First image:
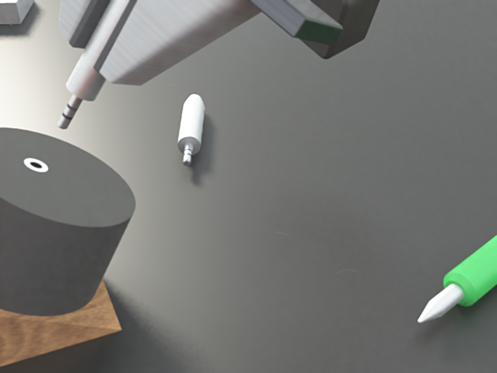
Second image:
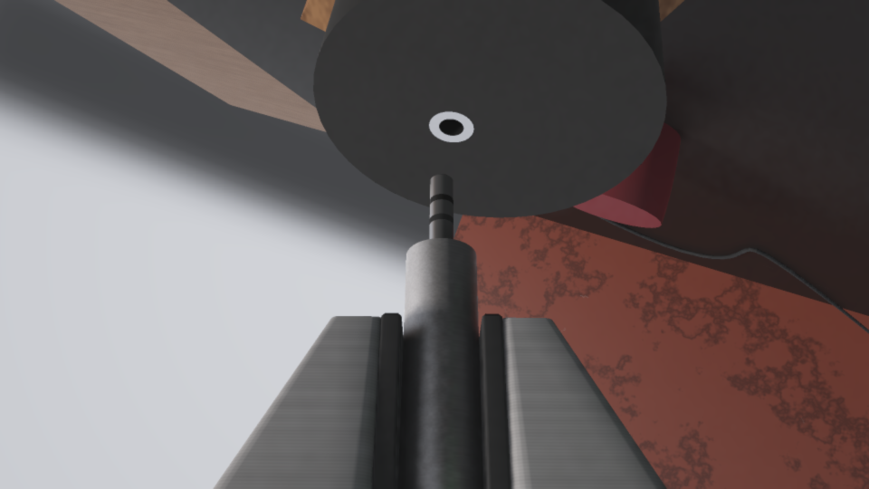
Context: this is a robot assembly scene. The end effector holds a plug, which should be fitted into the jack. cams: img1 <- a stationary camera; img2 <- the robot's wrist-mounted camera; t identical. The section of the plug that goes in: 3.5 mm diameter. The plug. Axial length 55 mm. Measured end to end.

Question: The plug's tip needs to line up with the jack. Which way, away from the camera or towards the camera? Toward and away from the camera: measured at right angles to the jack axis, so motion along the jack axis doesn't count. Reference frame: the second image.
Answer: Away
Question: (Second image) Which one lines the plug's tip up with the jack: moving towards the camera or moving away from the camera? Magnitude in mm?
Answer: Away, 4.3 mm
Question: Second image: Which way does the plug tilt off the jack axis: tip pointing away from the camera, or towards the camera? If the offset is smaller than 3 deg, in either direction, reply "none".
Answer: none
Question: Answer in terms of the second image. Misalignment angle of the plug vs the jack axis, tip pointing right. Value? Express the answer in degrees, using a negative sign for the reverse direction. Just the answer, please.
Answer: -7
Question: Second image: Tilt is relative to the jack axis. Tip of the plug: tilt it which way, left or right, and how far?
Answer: 7° to the right
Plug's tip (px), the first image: x=61, y=127
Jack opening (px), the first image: x=36, y=165
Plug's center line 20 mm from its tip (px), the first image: x=89, y=76
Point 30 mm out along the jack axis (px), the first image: x=69, y=83
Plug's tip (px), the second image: x=441, y=178
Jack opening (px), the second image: x=451, y=127
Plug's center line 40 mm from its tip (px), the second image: x=440, y=441
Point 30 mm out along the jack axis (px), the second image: x=428, y=281
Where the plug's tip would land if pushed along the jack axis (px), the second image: x=451, y=109
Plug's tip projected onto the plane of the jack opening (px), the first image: x=46, y=164
